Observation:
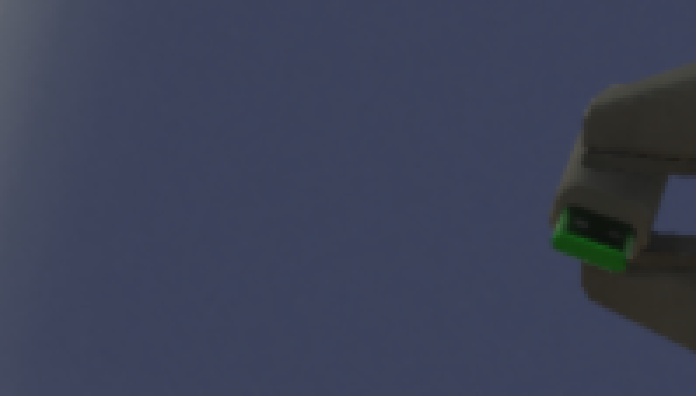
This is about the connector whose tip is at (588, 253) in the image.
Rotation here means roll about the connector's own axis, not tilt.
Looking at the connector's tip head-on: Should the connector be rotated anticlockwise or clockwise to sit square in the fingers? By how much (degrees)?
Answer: 16° anticlockwise
